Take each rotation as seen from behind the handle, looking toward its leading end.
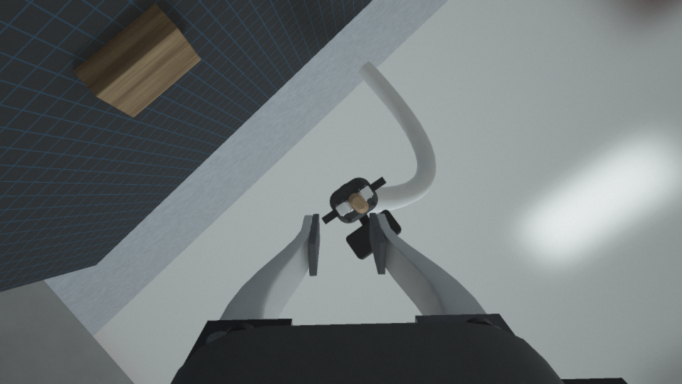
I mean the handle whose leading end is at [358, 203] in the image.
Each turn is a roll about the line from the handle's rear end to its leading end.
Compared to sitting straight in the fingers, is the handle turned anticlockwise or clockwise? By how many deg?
Clockwise, 8°
